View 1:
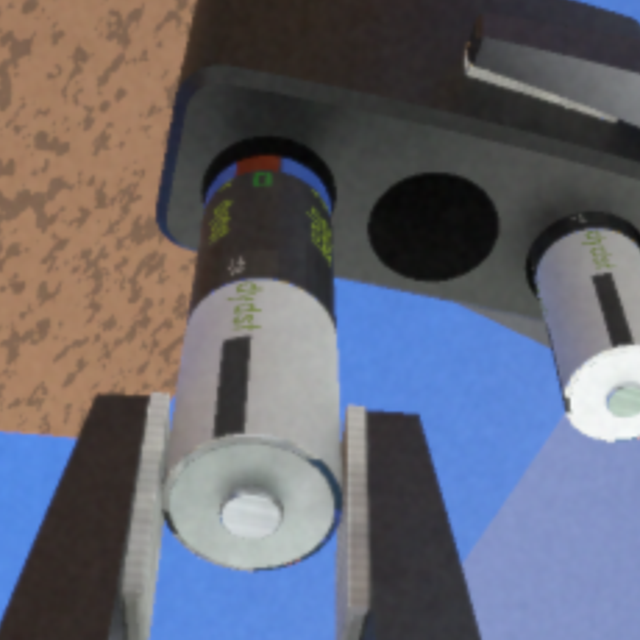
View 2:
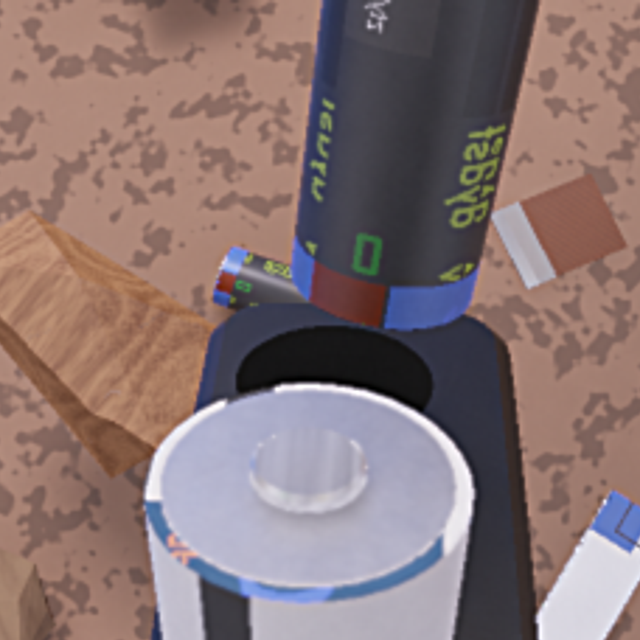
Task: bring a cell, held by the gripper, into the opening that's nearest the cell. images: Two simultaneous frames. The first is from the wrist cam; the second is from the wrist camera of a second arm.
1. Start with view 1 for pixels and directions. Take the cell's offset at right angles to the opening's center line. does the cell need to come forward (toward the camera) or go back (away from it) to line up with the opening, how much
back, 4 mm
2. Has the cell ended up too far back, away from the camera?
No
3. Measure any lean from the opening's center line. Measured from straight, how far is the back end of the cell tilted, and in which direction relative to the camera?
5°, toward the camera
